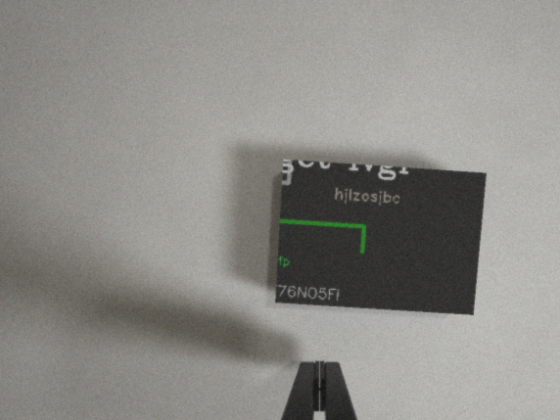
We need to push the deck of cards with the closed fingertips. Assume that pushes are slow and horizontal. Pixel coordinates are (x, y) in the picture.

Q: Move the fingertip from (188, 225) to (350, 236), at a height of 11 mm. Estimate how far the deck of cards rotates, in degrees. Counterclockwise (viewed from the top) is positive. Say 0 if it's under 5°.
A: 0
